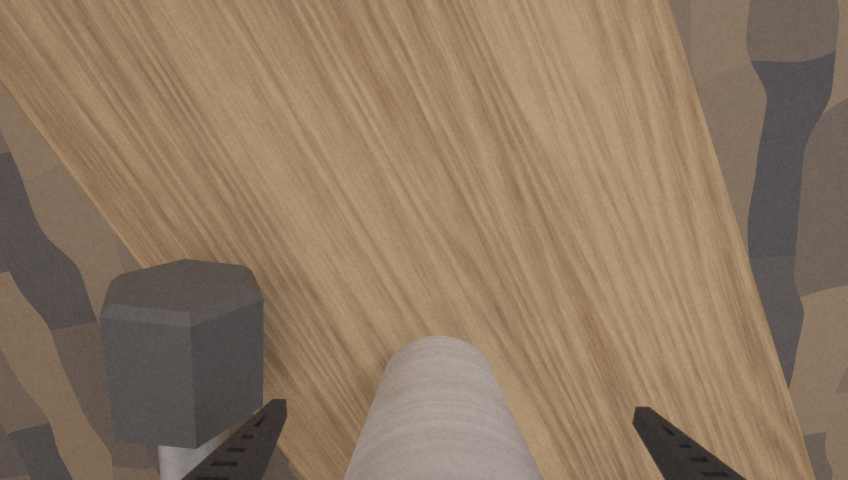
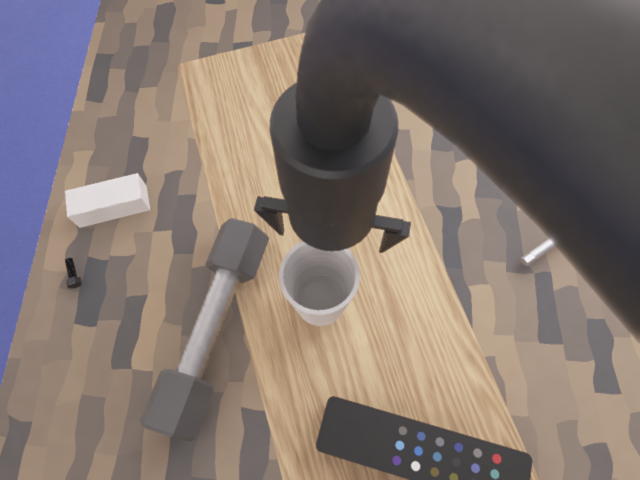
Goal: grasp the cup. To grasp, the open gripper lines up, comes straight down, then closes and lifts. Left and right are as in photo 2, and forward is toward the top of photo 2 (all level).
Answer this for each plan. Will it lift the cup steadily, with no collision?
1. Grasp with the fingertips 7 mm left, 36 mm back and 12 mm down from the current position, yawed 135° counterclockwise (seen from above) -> Yes
